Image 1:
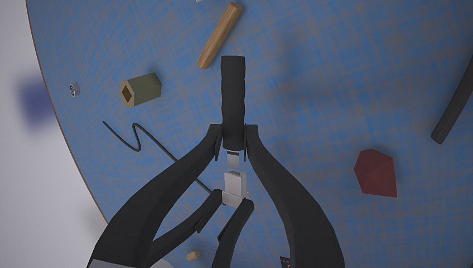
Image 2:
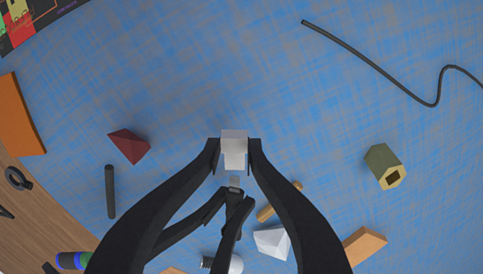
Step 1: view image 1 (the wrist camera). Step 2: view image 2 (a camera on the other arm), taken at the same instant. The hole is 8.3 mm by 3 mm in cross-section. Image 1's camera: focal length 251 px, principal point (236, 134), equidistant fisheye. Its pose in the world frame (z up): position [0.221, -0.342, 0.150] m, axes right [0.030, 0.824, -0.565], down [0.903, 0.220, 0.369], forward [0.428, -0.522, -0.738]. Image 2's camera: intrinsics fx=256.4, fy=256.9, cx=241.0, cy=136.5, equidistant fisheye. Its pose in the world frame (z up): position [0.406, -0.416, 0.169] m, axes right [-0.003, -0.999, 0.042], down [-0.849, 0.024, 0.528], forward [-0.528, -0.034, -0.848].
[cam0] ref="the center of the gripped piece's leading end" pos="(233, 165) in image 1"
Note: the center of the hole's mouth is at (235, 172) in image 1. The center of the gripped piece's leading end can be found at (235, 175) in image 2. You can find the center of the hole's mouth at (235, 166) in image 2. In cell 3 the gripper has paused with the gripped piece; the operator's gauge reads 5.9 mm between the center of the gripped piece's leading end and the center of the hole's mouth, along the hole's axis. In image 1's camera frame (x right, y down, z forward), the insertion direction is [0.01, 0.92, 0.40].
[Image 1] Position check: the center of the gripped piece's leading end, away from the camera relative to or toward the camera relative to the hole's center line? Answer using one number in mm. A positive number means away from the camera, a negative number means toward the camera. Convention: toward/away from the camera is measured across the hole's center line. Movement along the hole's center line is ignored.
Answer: -1.5
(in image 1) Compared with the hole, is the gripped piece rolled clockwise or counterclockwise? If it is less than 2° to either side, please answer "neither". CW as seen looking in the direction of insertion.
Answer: Counterclockwise
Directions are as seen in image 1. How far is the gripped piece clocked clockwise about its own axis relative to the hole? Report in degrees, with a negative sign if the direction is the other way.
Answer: -14
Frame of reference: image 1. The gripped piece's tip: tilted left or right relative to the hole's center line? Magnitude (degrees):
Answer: 1° left
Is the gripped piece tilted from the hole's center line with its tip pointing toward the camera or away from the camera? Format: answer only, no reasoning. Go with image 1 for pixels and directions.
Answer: Away
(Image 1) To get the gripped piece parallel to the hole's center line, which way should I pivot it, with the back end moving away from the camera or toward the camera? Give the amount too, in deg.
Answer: 3° away
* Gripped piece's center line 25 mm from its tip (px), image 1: (233, 128)
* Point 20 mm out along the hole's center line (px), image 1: (234, 143)
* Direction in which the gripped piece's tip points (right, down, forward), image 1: [0.00, 0.89, 0.45]
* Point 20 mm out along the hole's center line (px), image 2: (235, 189)
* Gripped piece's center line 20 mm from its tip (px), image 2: (234, 198)
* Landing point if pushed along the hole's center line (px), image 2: (235, 168)
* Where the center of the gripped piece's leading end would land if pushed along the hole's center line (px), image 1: (233, 174)
